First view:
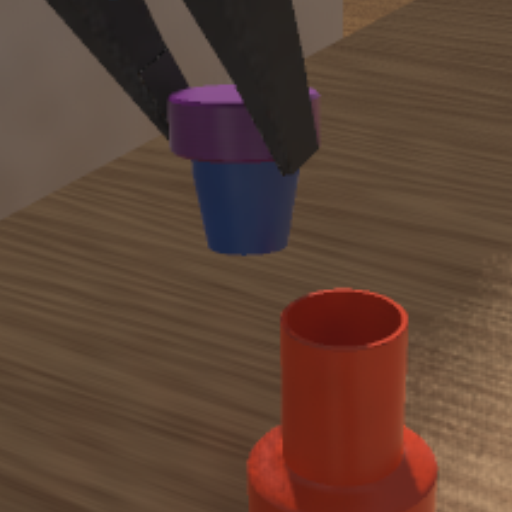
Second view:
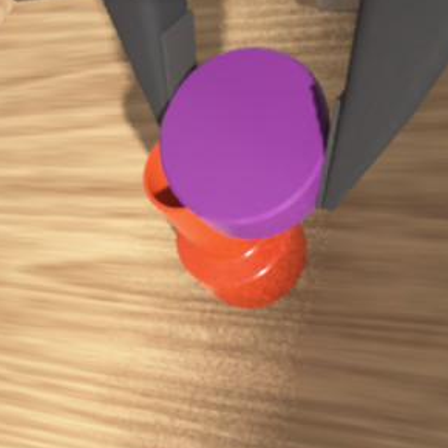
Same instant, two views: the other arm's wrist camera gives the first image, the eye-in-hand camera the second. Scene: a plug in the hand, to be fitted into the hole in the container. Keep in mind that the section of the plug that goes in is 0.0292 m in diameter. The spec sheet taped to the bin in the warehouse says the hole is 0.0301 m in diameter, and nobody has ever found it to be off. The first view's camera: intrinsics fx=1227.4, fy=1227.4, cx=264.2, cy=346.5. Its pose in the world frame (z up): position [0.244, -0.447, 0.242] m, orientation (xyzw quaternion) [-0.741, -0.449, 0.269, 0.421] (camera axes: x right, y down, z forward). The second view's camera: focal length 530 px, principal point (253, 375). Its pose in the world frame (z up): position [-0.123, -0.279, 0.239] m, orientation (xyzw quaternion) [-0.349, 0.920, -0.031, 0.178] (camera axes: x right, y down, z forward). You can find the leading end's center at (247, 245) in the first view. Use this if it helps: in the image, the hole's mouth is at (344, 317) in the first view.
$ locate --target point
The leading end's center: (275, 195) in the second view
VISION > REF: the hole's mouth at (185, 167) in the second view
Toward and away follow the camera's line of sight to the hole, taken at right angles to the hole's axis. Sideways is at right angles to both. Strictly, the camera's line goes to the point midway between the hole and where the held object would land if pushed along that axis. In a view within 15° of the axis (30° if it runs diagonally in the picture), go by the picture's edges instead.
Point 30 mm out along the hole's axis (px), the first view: (345, 211)
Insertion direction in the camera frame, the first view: [0.02, 0.87, 0.50]
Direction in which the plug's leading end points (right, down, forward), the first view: [0.02, 0.95, 0.33]
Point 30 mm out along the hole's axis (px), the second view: (141, 111)
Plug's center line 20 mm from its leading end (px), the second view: (261, 170)
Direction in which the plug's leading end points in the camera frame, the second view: [0.24, 0.01, 0.97]
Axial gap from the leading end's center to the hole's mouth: 6.9 mm
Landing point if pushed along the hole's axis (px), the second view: (281, 206)
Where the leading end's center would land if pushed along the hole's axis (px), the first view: (248, 267)
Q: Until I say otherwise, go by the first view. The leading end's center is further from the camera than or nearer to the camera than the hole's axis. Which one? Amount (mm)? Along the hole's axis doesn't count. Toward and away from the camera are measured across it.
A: 30.1 mm further
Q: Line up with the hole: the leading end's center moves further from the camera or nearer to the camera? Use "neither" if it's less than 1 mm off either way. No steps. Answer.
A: Nearer
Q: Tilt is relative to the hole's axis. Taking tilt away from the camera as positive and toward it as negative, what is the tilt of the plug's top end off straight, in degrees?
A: +11°
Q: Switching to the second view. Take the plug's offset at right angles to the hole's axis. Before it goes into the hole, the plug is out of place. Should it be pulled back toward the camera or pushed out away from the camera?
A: Pushed out
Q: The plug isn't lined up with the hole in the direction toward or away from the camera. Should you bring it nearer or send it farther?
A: Farther
